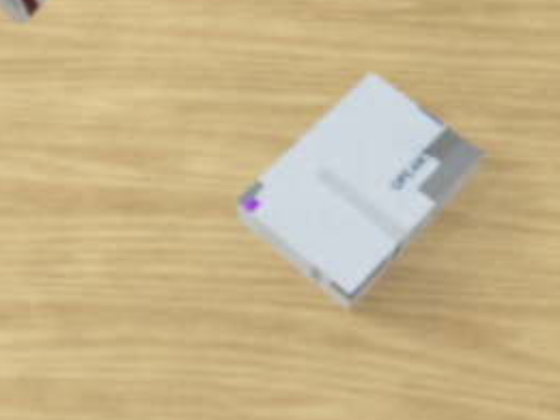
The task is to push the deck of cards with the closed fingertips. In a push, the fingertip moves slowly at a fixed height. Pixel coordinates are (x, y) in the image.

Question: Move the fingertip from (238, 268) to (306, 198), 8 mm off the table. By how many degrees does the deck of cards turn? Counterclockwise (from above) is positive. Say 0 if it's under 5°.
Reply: -12
